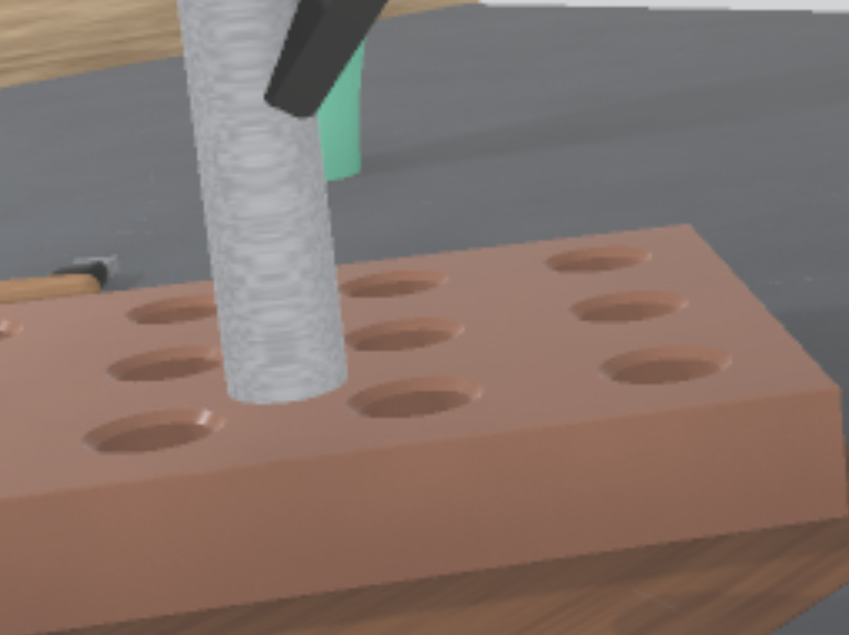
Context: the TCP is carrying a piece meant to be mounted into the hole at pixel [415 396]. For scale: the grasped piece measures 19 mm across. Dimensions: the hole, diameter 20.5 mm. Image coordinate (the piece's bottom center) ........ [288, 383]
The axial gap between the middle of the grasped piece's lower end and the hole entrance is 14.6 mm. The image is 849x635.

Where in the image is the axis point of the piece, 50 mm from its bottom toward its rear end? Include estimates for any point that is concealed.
[250, 77]

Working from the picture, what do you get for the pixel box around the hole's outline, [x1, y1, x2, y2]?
[357, 379, 472, 414]

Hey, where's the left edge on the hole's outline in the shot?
[357, 404]

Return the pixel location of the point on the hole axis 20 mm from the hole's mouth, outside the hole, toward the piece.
[403, 287]

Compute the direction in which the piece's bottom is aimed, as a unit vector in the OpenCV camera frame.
[0.07, 0.98, 0.21]

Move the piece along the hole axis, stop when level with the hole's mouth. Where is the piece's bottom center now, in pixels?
[298, 470]

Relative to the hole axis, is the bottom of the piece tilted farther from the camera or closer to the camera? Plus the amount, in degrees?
farther, 2°

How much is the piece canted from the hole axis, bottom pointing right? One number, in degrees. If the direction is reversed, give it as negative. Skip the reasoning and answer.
0

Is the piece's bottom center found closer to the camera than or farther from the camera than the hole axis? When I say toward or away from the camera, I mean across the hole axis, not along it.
closer

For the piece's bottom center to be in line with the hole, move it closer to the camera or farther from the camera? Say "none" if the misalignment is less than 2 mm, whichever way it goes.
farther
